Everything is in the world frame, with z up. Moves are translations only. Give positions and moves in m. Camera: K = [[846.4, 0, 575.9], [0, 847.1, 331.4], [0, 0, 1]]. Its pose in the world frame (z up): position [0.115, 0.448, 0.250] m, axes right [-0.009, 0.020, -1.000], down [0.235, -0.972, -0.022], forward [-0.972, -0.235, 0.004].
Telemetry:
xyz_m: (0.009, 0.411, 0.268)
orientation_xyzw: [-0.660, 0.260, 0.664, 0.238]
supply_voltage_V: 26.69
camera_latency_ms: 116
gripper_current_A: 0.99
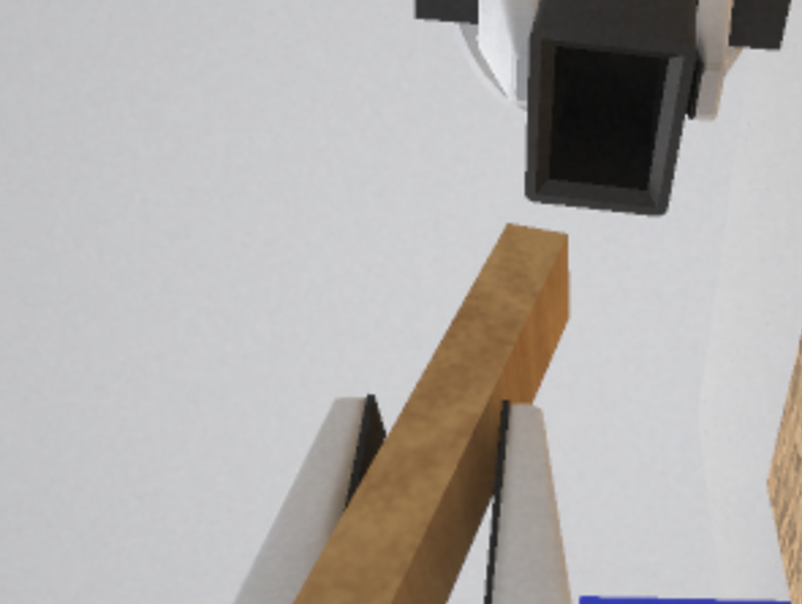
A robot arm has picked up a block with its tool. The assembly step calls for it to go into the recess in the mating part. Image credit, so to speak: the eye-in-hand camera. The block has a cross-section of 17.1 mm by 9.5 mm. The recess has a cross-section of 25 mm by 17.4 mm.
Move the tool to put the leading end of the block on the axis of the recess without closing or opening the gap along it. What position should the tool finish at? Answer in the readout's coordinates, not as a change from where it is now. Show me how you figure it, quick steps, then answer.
Now at (0.009, 0.411, 0.268)
Move by (0.007, 0.010, -0.008)
x: 0.009 + 0.007 = 0.016
y: 0.411 + 0.010 = 0.421
z: 0.268 - 0.008 = 0.260
=> (0.016, 0.421, 0.260)
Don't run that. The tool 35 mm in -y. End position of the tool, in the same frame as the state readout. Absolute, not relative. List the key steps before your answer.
Now at (0.009, 0.411, 0.268)
Move by (0.000, -0.035, 0.000)
x: 0.009 + 0.000 = 0.009
y: 0.411 - 0.035 = 0.376
z: 0.268 + 0.000 = 0.268
=> (0.009, 0.376, 0.268)
